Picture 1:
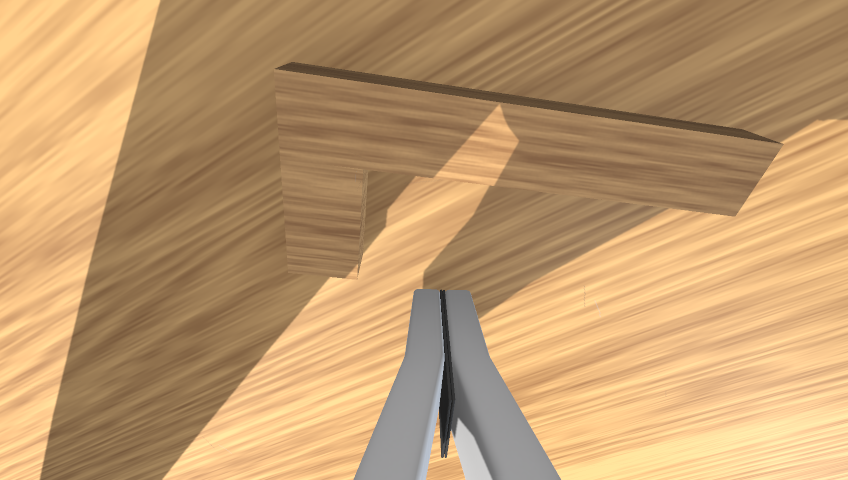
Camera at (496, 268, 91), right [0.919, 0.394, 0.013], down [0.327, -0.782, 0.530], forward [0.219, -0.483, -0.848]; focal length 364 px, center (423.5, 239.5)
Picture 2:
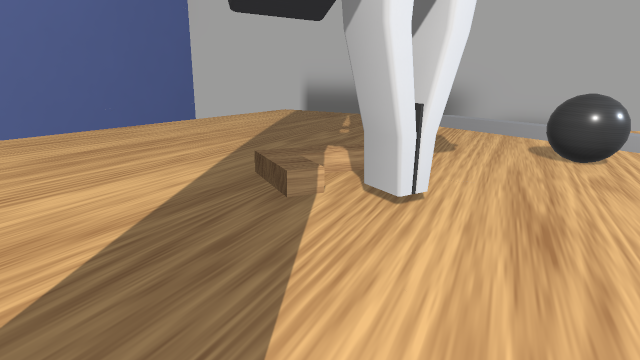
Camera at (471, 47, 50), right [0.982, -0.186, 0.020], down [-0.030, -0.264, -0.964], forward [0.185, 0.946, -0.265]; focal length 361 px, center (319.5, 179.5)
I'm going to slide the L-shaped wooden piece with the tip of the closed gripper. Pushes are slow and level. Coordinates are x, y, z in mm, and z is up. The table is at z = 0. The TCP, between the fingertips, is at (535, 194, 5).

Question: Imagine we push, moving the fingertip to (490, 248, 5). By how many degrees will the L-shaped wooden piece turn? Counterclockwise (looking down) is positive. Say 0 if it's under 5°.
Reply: -24
